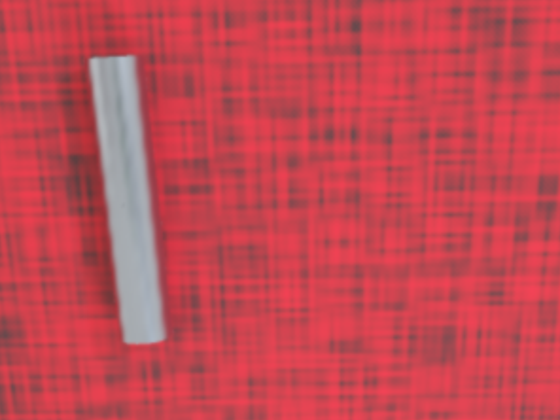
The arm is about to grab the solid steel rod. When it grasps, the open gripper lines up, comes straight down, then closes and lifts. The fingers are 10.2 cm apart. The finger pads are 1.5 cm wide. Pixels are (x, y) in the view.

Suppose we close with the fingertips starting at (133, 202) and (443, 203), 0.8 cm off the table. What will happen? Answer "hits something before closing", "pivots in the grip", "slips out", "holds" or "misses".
hits something before closing
